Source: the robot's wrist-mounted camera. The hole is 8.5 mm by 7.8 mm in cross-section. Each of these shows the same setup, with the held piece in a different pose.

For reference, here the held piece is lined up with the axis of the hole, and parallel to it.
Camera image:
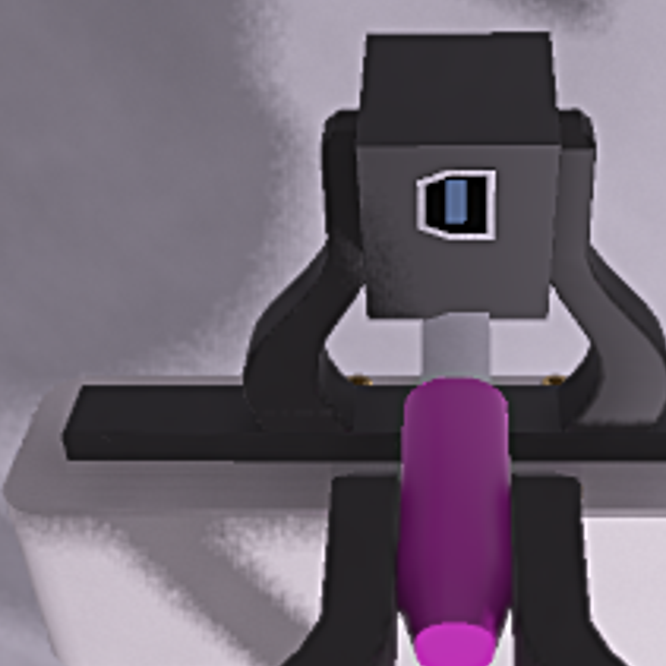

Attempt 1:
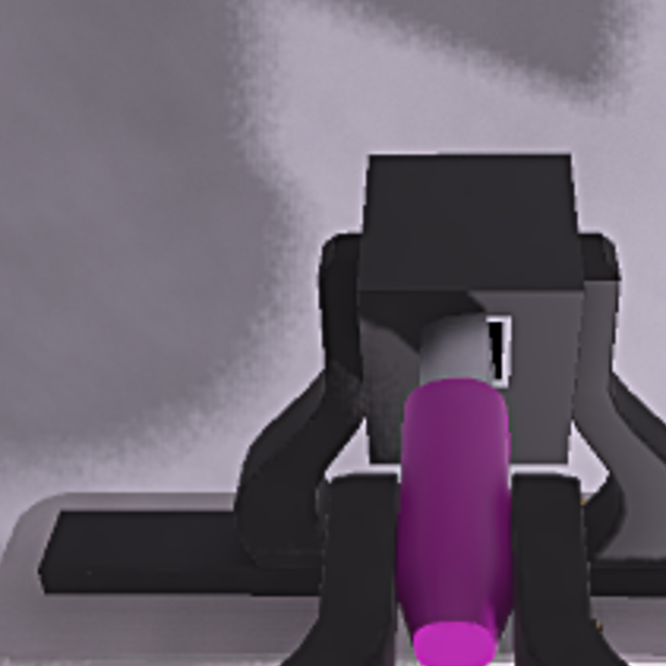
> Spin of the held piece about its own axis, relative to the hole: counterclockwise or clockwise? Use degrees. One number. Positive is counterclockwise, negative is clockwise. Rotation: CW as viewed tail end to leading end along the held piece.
6

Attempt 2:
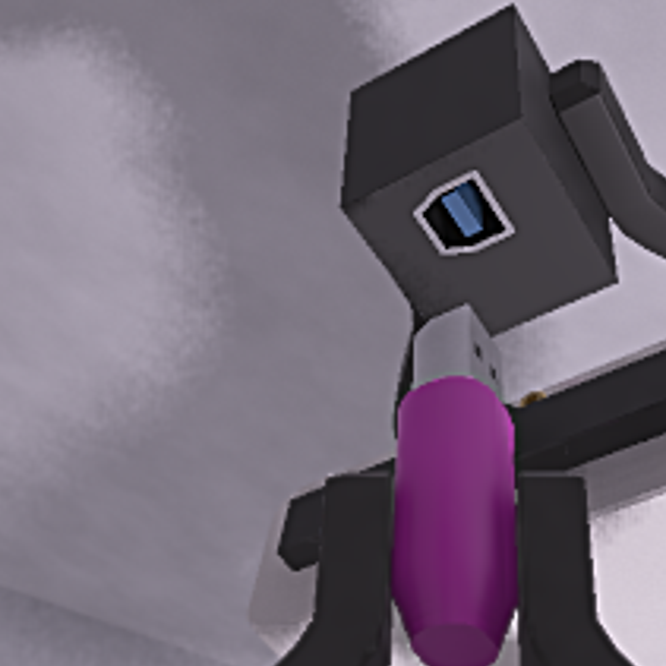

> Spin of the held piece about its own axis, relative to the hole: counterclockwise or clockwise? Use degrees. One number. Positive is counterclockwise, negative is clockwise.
-1

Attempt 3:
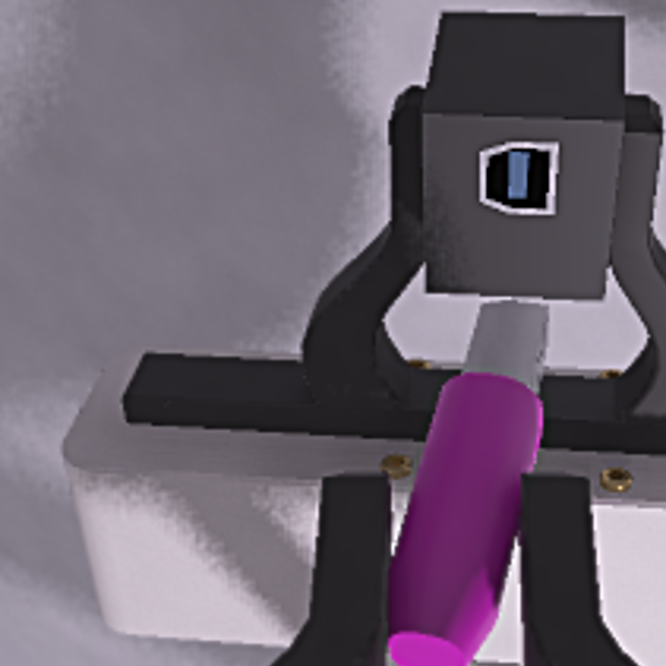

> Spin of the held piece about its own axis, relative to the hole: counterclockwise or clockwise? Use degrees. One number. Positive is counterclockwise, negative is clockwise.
0

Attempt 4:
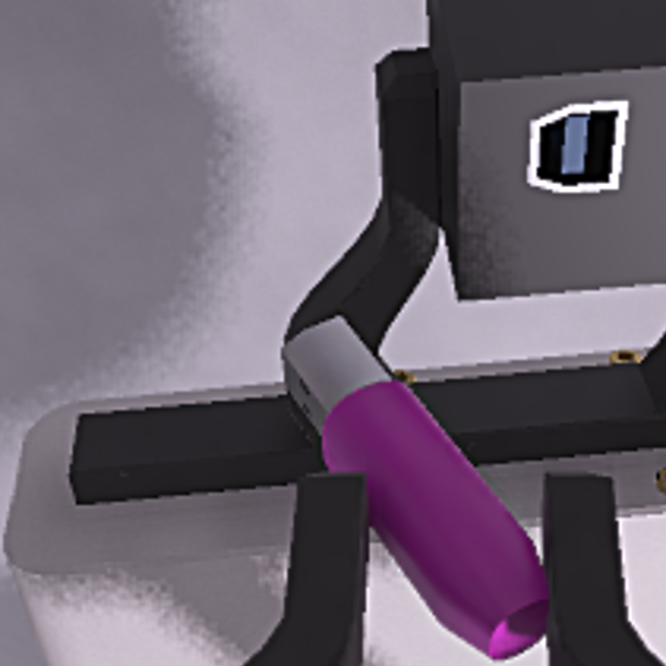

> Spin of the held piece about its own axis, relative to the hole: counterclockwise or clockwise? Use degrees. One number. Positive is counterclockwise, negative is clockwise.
0

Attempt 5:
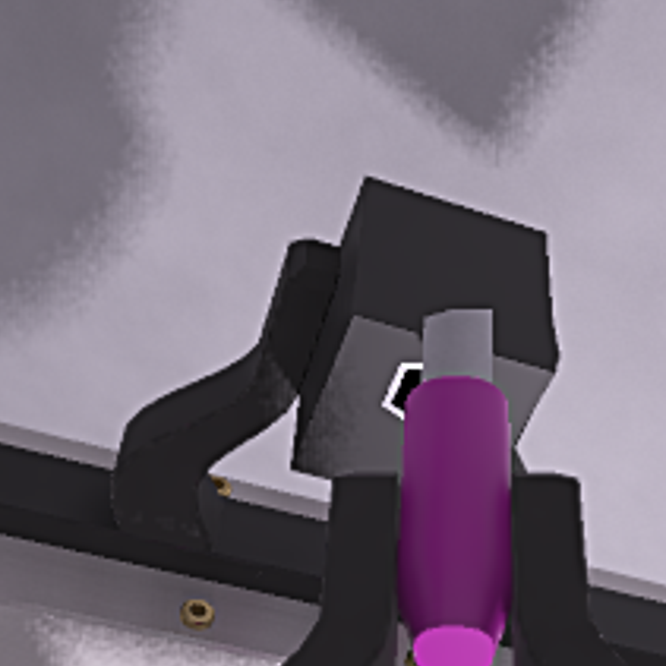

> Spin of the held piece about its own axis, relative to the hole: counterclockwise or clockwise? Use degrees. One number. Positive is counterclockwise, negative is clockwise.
21

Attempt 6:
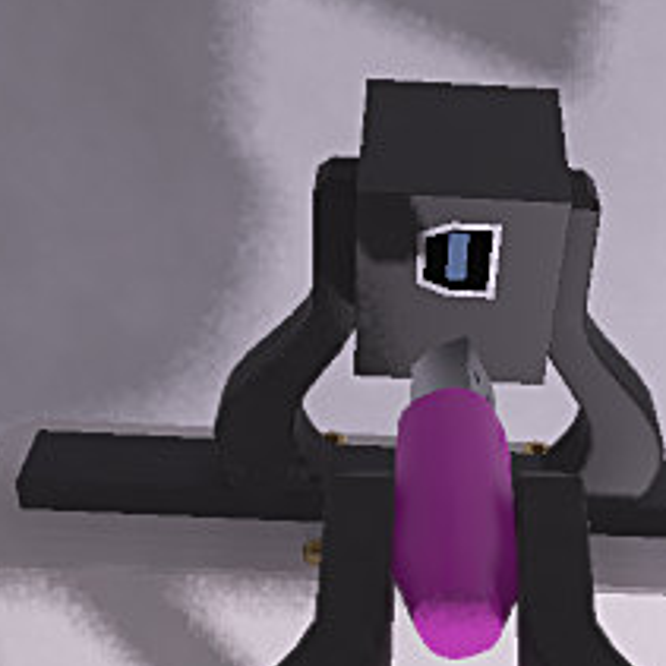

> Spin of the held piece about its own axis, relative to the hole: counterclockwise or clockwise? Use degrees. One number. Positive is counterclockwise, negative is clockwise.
27

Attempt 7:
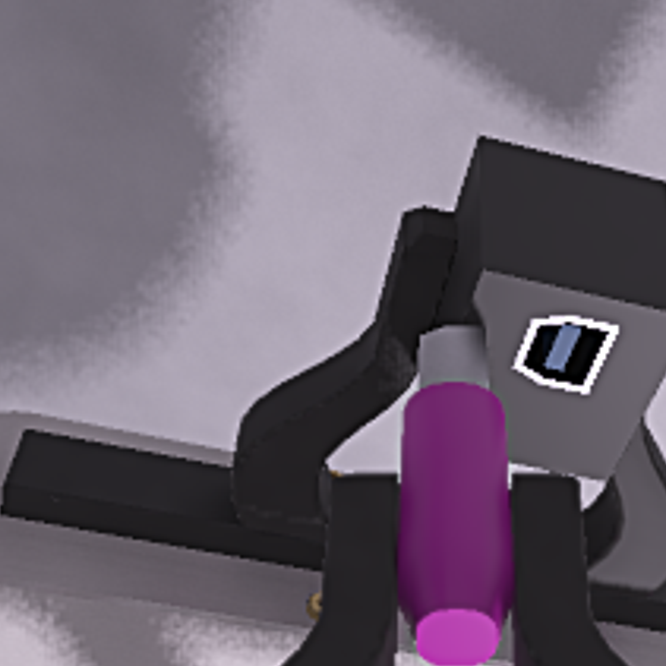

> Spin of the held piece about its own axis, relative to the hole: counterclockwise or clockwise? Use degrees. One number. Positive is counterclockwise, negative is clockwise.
16
